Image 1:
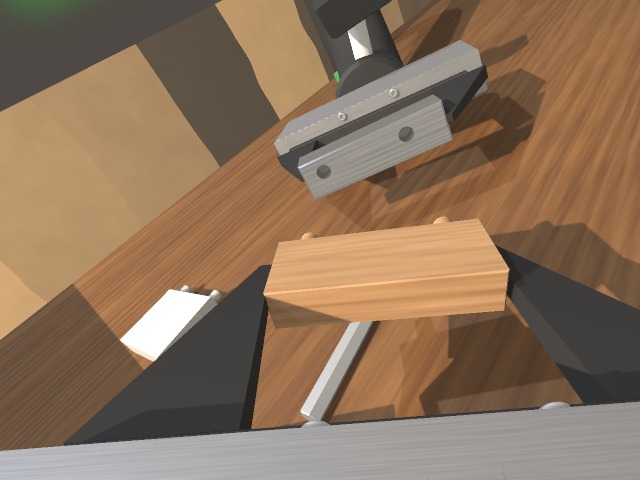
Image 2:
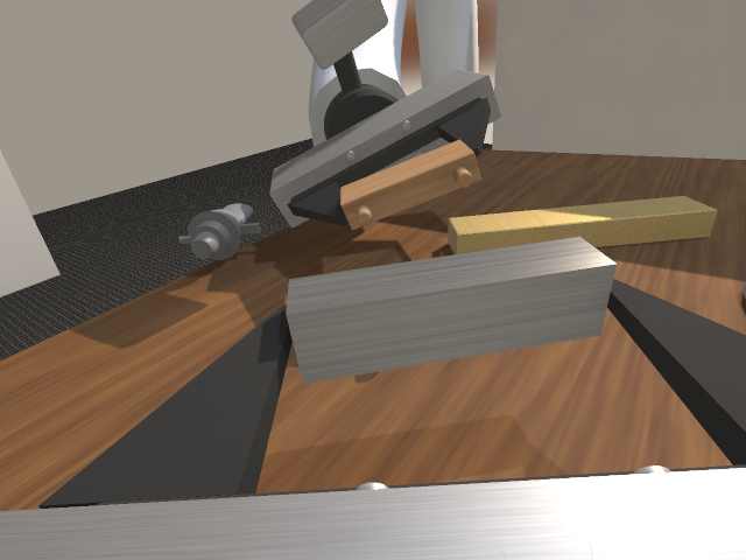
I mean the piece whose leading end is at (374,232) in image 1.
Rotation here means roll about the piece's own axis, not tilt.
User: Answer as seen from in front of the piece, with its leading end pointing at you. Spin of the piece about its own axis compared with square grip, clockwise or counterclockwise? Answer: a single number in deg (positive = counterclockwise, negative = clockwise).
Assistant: -4.8
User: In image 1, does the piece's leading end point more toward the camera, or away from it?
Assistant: Away
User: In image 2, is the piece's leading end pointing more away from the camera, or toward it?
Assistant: Toward
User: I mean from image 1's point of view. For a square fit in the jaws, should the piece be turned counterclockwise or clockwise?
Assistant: Clockwise
